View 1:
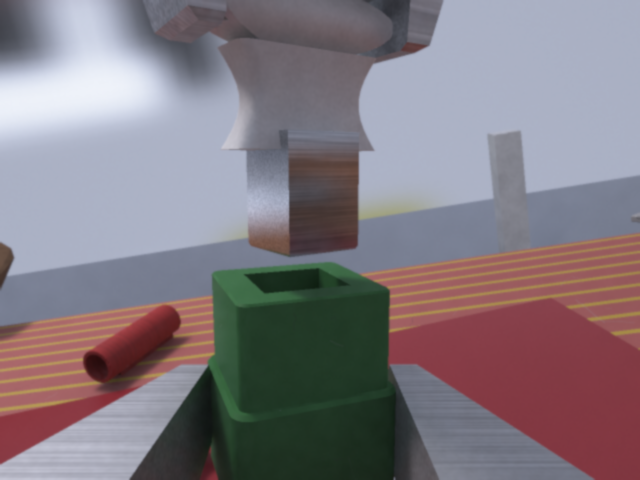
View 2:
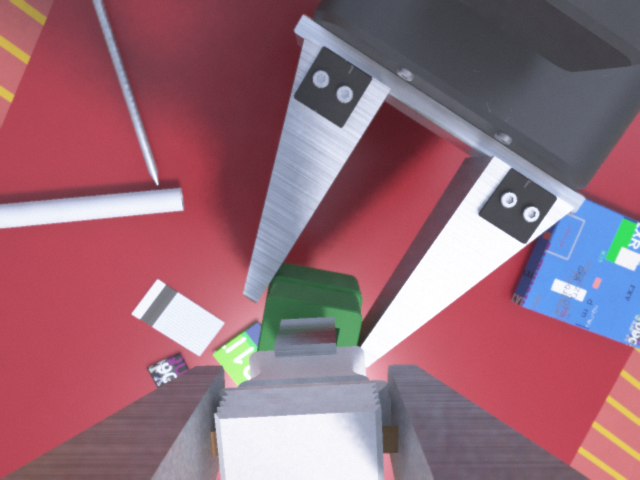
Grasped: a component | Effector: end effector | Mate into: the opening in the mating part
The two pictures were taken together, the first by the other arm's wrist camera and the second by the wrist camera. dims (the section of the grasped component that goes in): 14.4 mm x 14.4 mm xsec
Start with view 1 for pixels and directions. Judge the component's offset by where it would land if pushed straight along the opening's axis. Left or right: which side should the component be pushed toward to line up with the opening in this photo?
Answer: left
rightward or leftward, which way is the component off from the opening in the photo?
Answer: rightward
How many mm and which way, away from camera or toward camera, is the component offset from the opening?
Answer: 4.8 mm toward the camera.
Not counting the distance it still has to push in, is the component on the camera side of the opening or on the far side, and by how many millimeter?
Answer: On the camera side, 4.8 mm.
